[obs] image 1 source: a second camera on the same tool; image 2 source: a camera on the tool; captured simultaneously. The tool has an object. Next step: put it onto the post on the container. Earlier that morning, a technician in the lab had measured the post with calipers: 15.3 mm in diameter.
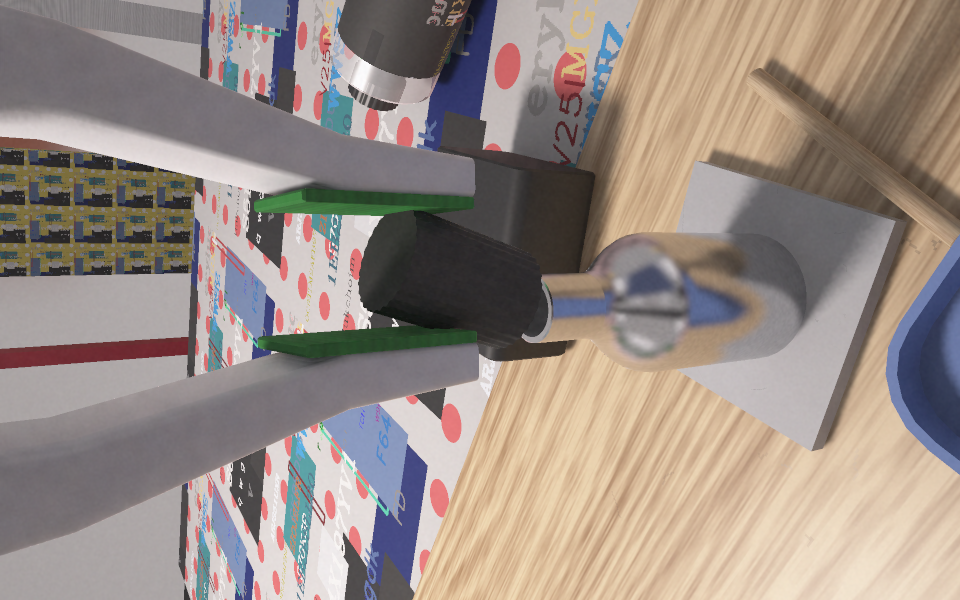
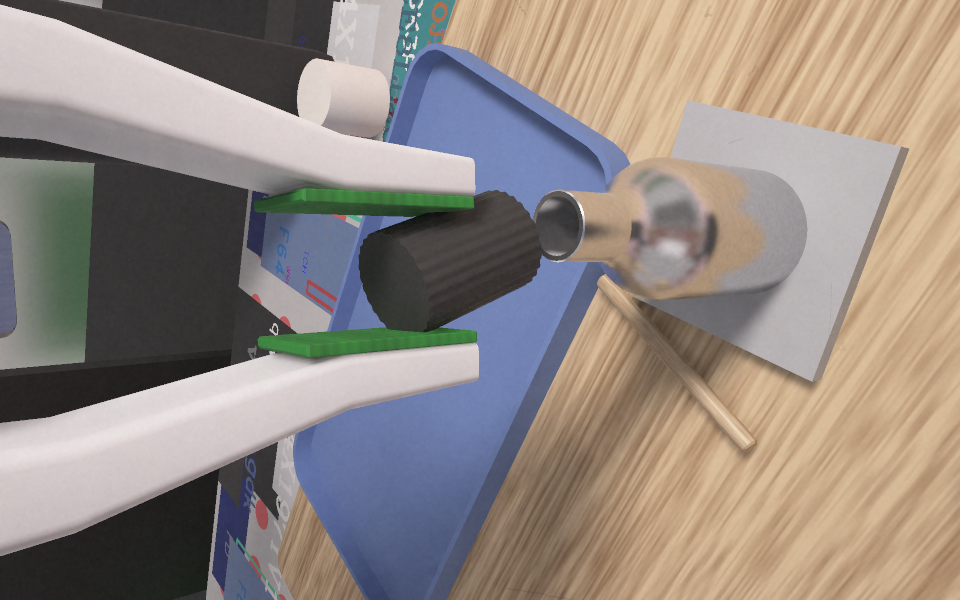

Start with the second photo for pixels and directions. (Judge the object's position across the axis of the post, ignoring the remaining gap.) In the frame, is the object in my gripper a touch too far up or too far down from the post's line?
down
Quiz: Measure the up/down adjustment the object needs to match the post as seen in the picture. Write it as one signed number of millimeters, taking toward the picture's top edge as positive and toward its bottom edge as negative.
+3.0 mm
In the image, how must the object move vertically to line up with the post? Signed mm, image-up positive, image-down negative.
+3.0 mm
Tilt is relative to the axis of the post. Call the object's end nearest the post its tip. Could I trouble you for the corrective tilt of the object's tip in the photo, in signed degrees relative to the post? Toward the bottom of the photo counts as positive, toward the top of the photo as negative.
+18°
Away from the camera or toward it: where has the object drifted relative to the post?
Away from it
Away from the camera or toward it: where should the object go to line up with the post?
Toward it
